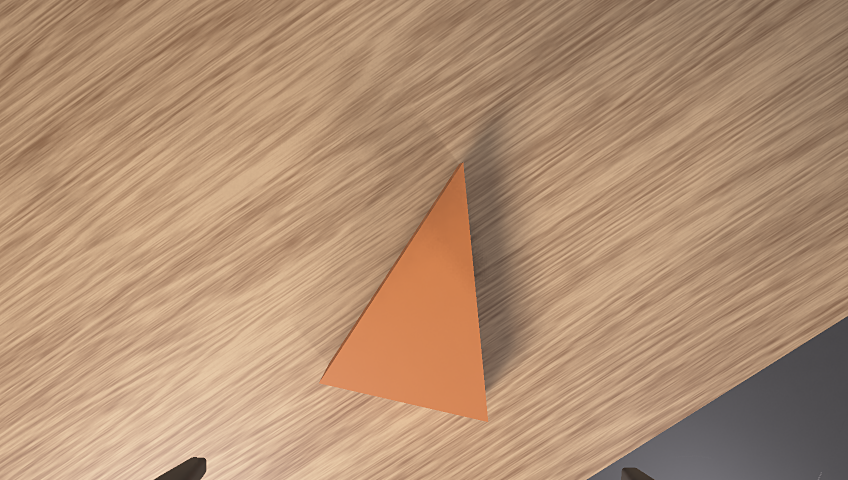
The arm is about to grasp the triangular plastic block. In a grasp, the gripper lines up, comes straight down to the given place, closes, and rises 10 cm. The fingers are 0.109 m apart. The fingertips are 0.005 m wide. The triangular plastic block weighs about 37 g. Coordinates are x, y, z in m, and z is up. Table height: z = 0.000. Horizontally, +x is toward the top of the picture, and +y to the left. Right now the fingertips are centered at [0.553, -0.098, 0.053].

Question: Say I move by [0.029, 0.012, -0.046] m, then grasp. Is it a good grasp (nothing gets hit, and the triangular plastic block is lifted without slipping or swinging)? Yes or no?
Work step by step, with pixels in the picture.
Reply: Open fingertips: [220, 314] and [540, 322]
Their height above the table: 0.007 m
Way in: clear.
The fingers overlap it by 0.011 m from their tips.
Width at the pads: 0.040 m
Once gripped, the pads press on it about 20° from head-on.
Weight: about 37 g
Center of mass: [423, 317], 0.002 m horizontally from the middle of where it's gripped
The pads can hold that.
Answer: Yes

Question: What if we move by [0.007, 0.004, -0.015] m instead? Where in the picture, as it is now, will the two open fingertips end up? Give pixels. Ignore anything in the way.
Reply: [209, 415] and [588, 424]
